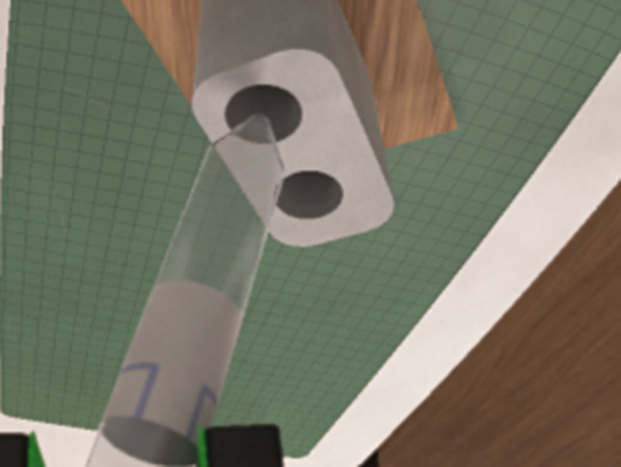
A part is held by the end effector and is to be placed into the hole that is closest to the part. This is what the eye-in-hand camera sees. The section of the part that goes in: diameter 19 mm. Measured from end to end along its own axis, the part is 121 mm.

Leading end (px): (260, 121)
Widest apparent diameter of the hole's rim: 78 px
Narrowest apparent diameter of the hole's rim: 59 px
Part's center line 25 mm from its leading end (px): (236, 189)
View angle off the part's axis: 41°
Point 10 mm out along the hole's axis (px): (264, 140)
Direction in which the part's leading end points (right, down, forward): [0.26, -0.79, 0.56]
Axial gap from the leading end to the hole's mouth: 8.1 mm
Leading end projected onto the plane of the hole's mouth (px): (259, 101)
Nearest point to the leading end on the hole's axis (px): (264, 135)
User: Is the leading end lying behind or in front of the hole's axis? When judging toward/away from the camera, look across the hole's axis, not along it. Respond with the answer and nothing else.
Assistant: In front
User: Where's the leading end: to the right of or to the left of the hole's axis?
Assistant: Left
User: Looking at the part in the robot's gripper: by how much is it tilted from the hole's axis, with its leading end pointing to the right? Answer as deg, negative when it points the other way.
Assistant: 13
